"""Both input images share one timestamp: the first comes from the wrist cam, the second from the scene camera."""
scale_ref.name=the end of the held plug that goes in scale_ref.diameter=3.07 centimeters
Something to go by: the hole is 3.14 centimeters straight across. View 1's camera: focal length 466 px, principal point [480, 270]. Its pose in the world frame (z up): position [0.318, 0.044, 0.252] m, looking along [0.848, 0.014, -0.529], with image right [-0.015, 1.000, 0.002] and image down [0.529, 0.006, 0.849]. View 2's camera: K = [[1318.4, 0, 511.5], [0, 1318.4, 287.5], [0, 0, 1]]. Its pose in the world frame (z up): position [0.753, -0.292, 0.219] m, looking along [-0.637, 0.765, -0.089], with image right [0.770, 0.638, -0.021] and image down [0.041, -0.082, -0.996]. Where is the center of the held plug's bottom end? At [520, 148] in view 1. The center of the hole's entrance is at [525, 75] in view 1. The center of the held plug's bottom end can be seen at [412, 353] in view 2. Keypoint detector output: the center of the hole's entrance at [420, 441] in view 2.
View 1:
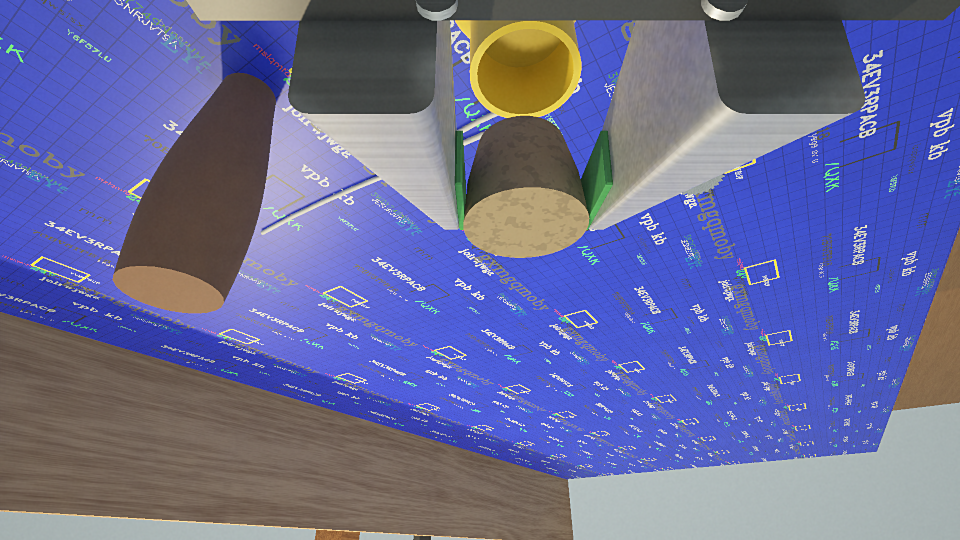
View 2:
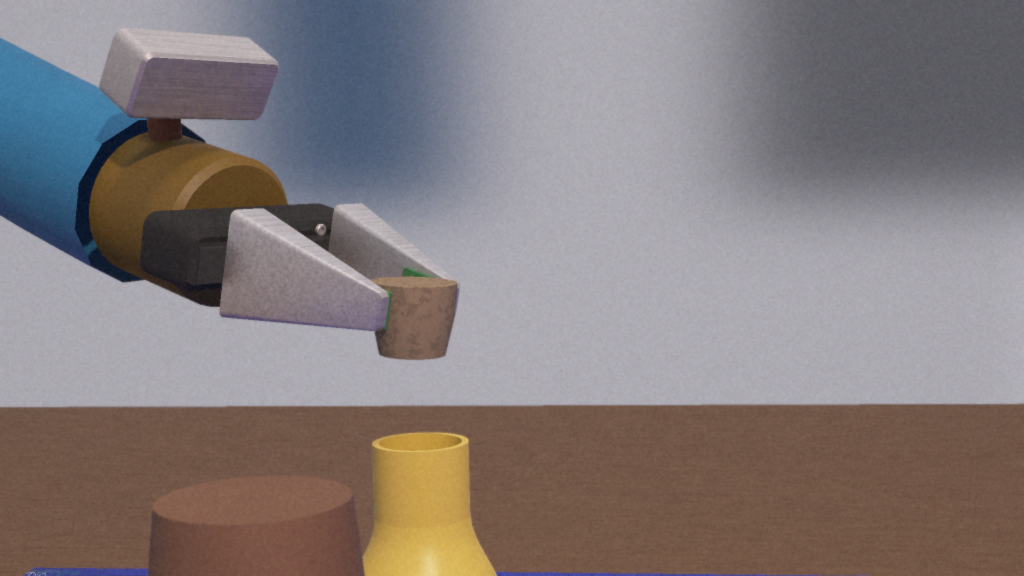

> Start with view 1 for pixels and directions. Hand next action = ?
Tilt the held plug's tail end 3 deg toward the camera, pivoting on its leading end. Shift the held plug 3.0 mm right. Then guide it straight in.
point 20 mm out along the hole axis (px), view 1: [528, 116]
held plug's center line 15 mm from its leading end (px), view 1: [523, 190]
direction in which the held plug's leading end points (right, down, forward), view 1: [0.00, -0.88, 0.48]
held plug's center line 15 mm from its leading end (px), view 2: [413, 314]
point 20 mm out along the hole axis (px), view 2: [419, 389]
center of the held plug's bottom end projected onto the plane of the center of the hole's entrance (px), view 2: [414, 443]
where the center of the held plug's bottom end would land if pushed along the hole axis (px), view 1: [515, 75]
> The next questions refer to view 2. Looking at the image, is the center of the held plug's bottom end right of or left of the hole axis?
left
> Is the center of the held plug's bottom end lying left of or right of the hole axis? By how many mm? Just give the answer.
left, 2.1 mm
